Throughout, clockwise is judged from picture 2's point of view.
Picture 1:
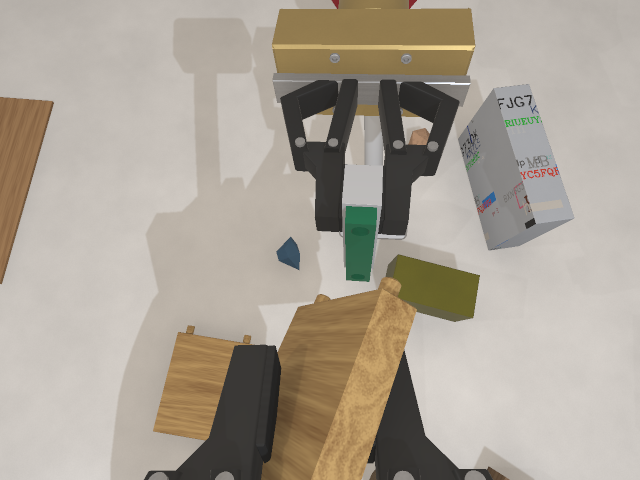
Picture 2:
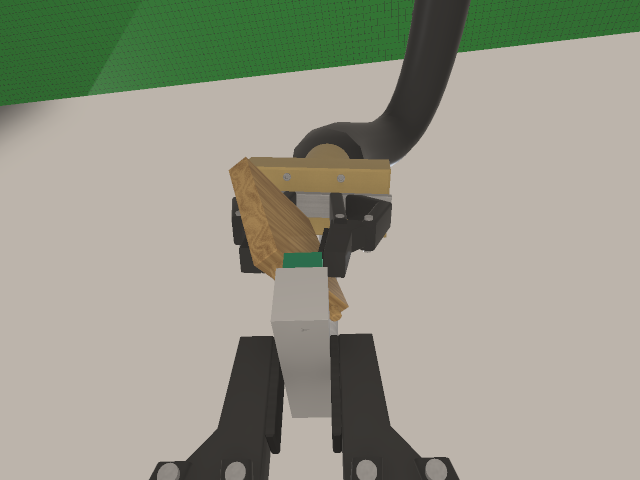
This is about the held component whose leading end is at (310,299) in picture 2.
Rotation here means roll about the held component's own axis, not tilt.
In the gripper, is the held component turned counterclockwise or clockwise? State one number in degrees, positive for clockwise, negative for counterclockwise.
-30.6
